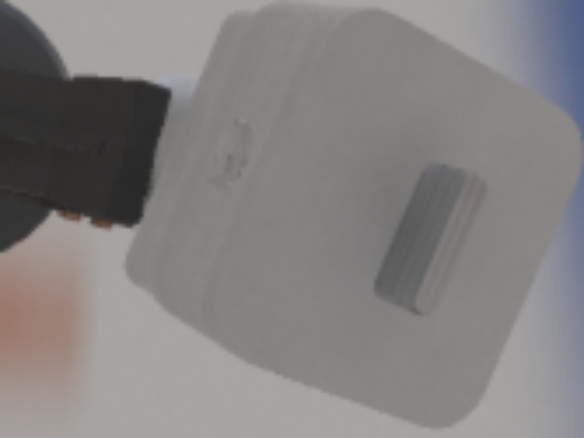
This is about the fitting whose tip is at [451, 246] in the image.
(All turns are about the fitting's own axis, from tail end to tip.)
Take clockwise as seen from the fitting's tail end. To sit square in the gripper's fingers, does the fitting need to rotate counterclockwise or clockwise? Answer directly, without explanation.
Clockwise
